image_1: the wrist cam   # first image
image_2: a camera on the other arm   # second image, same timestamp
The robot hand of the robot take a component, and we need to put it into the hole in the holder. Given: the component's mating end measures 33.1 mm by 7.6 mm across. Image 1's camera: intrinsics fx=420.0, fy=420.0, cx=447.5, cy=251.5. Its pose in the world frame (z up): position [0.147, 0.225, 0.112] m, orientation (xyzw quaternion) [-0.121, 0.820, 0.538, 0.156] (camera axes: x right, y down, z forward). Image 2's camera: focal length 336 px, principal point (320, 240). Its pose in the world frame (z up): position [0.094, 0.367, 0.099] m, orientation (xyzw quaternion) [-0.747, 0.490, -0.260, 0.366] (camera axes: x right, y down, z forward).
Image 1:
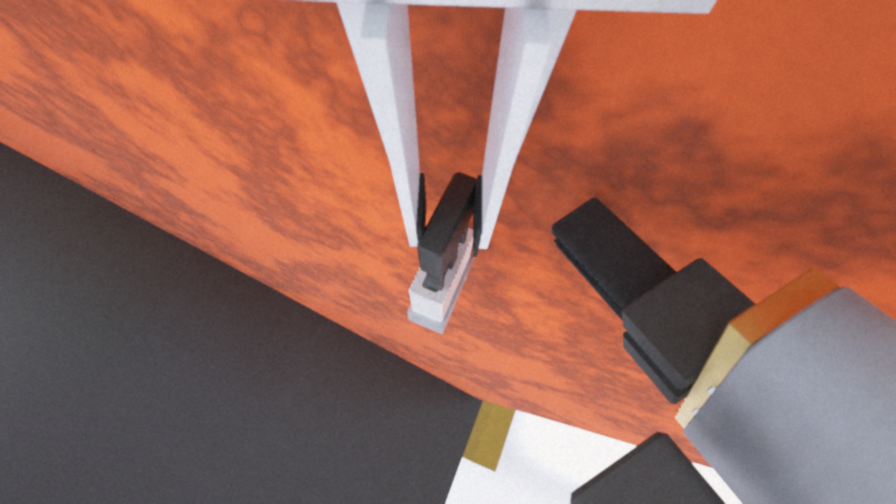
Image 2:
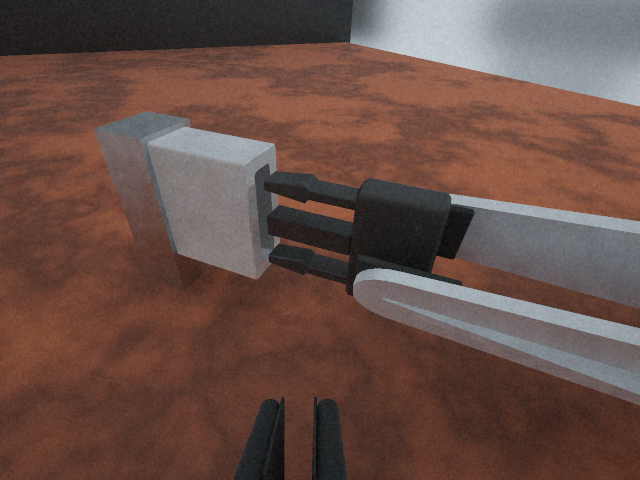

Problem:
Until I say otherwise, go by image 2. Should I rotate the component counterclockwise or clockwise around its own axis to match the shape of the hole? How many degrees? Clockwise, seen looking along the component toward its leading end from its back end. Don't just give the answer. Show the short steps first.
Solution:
Across its leading end, its midline runs from (270, 175) to (274, 256)
Matched to the hole, that would run from (269, 175) to (274, 255)
So it's rolled about 2° clockwise
=> counterclockwise, 2°
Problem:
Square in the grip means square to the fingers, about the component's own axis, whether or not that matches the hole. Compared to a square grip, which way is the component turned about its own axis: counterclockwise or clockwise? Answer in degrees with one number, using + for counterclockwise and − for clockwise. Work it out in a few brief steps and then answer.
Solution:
Across its leading end, its midline runs from (270, 175) to (274, 256)
Square in the fingers, that would run from (260, 186) to (281, 244)
So it's rolled about 23° clockwise
=> -23
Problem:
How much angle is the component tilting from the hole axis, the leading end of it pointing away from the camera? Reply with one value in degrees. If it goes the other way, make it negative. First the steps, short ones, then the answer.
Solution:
If it were straight, the component would be seen about 64° from end-on
It's seen about 65° from end-on
Its back end leans 65 - 64 = 1° away from the camera, so its leading end points towards the camera
=> -1
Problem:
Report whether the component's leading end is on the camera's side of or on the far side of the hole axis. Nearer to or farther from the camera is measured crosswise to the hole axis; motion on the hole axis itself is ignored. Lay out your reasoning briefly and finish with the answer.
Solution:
Image 2: leading end at (272, 219), hole at (265, 216)
Image 1: leading end at (447, 261), hole at (442, 259)
Let g be the gap along the axis, d the offset away from image 2's camera, and s the offset downward in image 2
s ≈ 0.4 mm
In image 2 it looks 2.3 mm out along the axis: 0.89 g + 0.45 d = 2.3
In image 1 it looks -0.7 mm out along the axis: 0.38 g + 0.78 d + 0.5 s = -0.7
Solving: g = 4.2 mm, d = -3.2 mm
=> camera's side
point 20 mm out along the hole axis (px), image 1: (443, 243)
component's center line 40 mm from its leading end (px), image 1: (448, 223)
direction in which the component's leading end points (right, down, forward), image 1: [-0.01, 0.40, 0.92]
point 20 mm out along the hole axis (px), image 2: (322, 230)
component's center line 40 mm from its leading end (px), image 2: (399, 251)
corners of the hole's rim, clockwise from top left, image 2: (254, 173), (269, 162), (274, 249), (262, 263)
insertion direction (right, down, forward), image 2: [-0.92, -0.25, 0.29]
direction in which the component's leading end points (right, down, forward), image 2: [-0.93, -0.24, 0.28]
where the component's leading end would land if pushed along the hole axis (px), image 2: (260, 216)
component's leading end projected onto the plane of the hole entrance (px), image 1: (447, 264)
